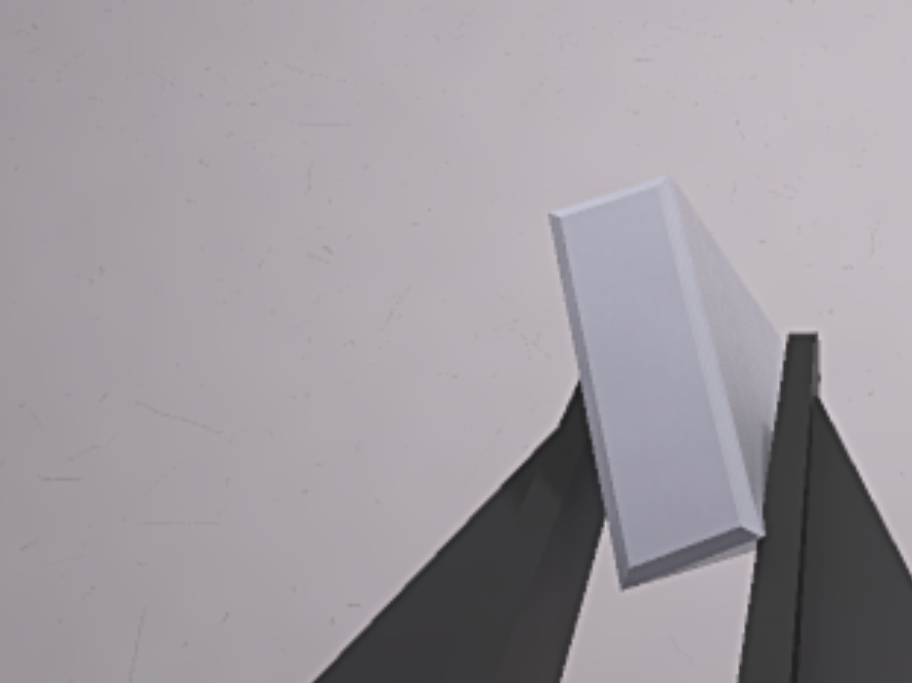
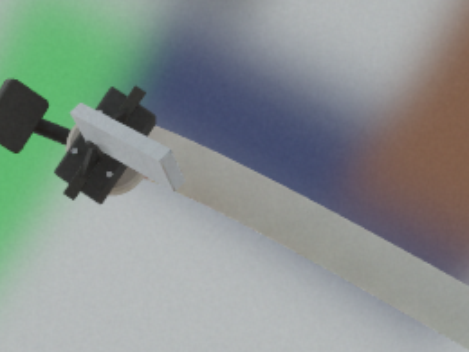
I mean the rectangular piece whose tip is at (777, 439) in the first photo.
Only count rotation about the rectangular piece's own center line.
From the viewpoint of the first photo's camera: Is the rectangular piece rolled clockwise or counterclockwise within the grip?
Counterclockwise
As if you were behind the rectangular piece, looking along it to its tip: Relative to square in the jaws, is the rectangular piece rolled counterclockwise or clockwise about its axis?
Counterclockwise
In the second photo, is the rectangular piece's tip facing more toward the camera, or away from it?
Toward
